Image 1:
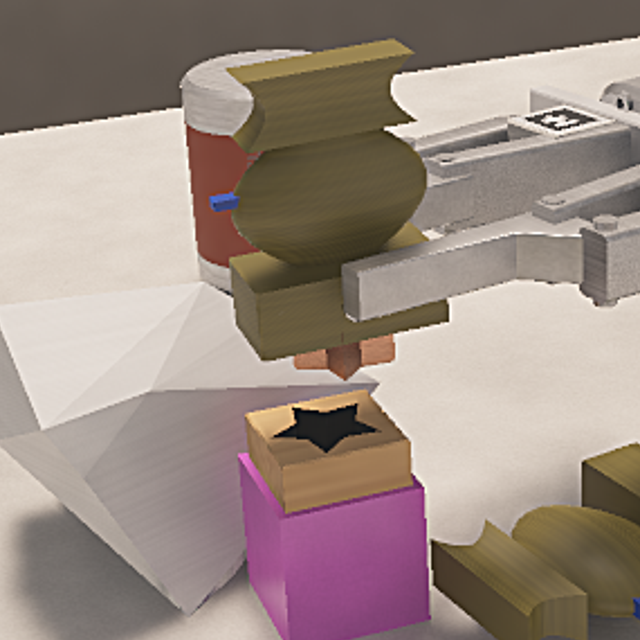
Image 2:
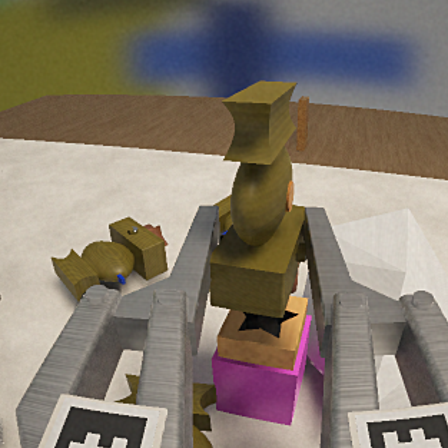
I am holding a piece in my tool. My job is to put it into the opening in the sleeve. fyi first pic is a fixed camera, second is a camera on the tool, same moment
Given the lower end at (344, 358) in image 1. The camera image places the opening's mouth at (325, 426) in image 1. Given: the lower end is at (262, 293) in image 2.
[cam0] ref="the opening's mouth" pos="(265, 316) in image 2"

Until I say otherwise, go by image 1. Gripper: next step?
Move the piece 4.6 mm left and 1.6 mm toward the camera. Then push it straight in.
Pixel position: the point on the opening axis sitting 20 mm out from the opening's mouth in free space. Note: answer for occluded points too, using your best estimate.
(319, 333)
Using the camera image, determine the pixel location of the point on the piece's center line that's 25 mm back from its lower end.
(334, 239)
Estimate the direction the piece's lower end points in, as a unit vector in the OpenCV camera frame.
[0.09, 0.92, 0.38]
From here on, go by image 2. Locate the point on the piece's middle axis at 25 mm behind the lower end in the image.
(263, 220)
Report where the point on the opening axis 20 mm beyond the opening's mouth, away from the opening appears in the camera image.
(266, 267)
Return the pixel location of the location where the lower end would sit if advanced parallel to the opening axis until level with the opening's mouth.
(262, 325)
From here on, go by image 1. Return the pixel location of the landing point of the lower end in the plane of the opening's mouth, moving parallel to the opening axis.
(348, 420)
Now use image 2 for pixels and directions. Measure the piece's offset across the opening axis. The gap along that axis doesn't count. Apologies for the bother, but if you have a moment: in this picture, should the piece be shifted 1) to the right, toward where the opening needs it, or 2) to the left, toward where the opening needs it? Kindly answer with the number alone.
1
